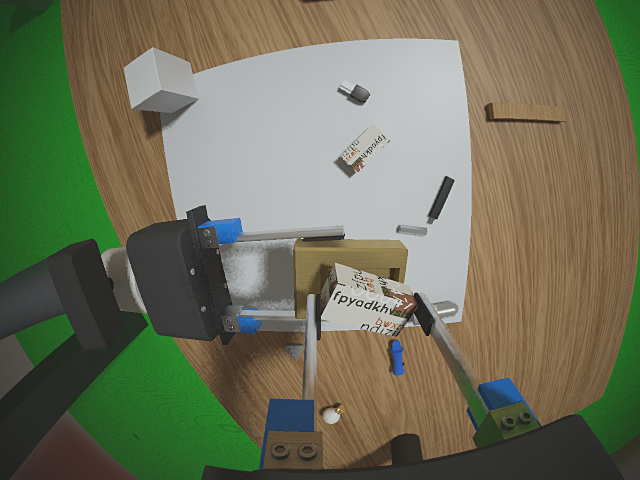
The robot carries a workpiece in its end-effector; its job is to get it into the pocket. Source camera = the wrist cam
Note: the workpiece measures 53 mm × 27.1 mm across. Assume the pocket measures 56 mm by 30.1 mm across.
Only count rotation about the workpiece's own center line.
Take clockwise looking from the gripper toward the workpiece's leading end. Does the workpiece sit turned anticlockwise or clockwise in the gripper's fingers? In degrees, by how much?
20.3° clockwise
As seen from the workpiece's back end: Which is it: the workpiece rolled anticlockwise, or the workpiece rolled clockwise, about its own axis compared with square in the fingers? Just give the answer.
clockwise
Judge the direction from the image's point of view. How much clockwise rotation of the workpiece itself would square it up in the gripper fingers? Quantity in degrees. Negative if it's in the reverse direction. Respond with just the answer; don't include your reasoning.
-20.3
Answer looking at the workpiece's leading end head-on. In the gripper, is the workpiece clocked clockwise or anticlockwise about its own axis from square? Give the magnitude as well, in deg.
20.3° anticlockwise
